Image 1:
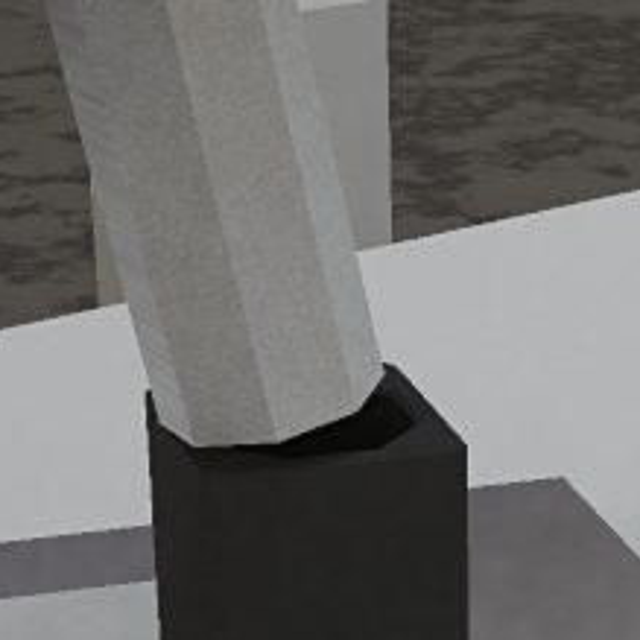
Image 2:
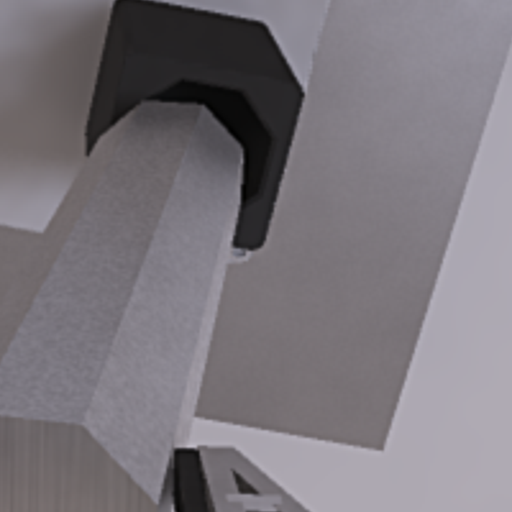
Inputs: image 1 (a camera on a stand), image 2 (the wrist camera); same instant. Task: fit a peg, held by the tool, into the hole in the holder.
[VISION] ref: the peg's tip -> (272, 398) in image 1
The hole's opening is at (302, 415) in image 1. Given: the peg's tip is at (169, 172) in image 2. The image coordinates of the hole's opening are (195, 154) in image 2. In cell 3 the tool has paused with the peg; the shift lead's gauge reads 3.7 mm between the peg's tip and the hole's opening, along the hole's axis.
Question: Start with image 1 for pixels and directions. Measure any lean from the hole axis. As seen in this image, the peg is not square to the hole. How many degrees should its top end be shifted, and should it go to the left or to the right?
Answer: 11.2 degrees, to the right
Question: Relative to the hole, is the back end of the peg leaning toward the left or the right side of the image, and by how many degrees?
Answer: Toward the left side, 11.2 degrees
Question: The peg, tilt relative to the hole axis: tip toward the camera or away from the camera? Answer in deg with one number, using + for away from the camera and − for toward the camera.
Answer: 2.1
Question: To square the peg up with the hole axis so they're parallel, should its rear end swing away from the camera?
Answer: Yes
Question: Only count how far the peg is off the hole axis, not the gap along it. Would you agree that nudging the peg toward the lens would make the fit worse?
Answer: Yes
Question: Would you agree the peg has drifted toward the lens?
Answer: Yes
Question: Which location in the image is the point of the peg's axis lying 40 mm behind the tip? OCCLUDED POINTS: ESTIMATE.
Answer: (189, 71)
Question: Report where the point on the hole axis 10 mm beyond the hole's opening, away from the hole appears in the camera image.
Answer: (300, 336)
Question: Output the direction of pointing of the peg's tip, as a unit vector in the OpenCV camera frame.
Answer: [0.16, 0.84, 0.52]
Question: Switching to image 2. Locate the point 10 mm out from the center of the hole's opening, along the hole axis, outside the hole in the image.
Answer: (201, 174)
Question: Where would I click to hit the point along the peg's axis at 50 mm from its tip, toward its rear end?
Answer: (128, 274)
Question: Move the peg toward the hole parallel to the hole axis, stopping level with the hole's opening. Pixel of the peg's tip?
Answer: (167, 164)
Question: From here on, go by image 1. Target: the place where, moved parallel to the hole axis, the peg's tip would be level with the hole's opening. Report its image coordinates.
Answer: (273, 427)
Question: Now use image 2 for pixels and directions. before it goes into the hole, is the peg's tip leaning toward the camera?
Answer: no
